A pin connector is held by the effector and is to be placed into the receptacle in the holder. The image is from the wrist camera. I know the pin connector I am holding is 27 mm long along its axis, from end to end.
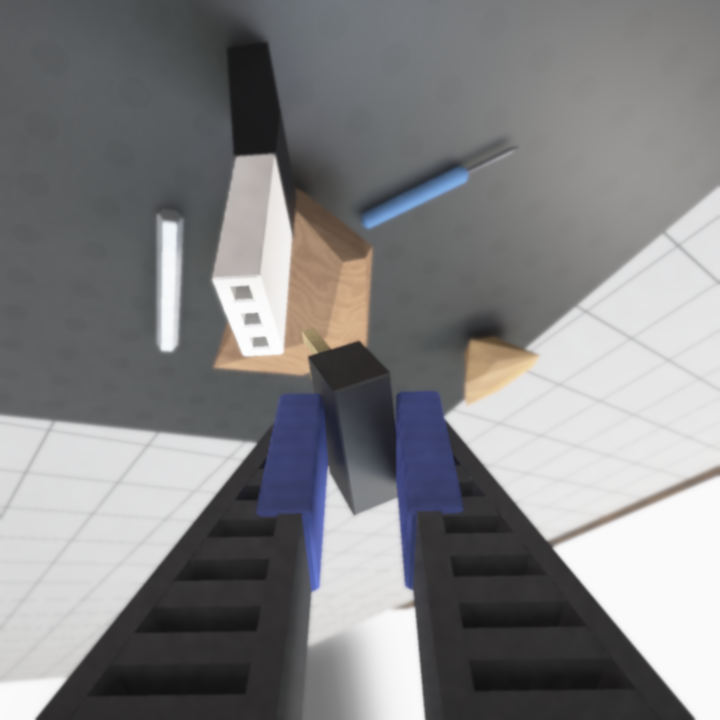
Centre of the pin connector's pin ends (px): (315, 370)
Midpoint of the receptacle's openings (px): (250, 320)
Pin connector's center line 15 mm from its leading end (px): (343, 409)
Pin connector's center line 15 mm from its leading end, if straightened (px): (313, 438)
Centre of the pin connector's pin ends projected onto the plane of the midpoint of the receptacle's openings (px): (316, 318)

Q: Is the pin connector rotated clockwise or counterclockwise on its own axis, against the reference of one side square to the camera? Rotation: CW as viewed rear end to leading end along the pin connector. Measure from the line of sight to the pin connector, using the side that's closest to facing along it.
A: Clockwise

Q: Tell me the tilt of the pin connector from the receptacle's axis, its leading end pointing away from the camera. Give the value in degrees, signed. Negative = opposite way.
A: +29

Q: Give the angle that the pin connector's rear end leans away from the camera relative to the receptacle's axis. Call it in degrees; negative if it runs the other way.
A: -29

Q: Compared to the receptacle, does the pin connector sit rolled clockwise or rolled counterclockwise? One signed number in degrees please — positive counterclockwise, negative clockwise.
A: -2

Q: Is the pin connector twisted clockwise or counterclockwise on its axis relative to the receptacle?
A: Clockwise

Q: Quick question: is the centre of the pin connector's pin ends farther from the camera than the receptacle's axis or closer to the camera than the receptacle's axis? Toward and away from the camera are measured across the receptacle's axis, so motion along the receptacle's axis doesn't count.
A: Closer

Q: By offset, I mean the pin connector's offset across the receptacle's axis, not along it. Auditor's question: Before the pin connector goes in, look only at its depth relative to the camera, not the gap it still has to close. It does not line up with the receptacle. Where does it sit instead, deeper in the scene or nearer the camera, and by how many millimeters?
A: Nearer the camera, 2.5 mm

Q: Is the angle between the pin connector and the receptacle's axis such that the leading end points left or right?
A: Left

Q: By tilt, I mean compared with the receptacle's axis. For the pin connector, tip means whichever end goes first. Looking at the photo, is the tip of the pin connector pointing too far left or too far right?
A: It's pointing too far left.
